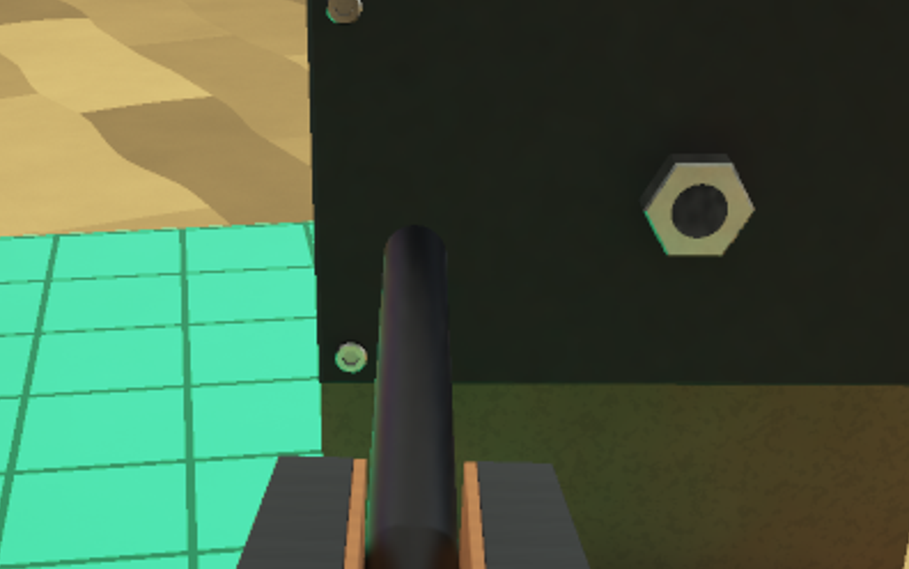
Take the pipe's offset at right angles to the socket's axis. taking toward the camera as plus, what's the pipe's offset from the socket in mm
+14.4 mm
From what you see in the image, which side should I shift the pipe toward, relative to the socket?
The right
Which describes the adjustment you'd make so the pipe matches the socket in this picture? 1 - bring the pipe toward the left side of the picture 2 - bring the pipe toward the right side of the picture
2
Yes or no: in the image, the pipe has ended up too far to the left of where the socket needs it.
Yes
